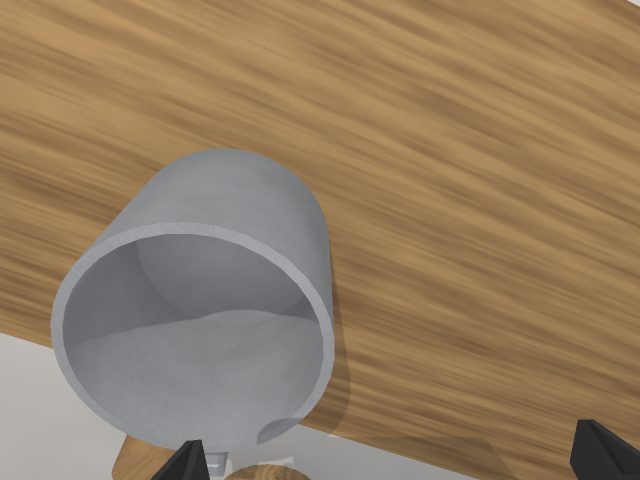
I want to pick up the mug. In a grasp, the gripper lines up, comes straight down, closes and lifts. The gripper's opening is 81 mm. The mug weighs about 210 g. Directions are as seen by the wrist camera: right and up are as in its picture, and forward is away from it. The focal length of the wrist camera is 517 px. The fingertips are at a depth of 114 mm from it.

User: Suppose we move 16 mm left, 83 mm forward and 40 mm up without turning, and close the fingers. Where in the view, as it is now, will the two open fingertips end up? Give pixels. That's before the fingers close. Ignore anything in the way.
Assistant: (213, 263) and (425, 250)

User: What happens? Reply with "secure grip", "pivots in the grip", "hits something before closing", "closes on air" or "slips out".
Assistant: secure grip

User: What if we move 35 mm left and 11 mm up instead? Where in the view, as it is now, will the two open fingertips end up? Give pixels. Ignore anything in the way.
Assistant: (47, 409) and (412, 389)

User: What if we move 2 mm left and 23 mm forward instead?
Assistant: (216, 424) and (522, 408)

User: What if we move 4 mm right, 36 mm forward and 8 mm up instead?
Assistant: (248, 382) and (527, 366)

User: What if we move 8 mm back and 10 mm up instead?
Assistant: (197, 429) and (593, 408)

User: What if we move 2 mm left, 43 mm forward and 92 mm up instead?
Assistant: (230, 100) and (497, 82)
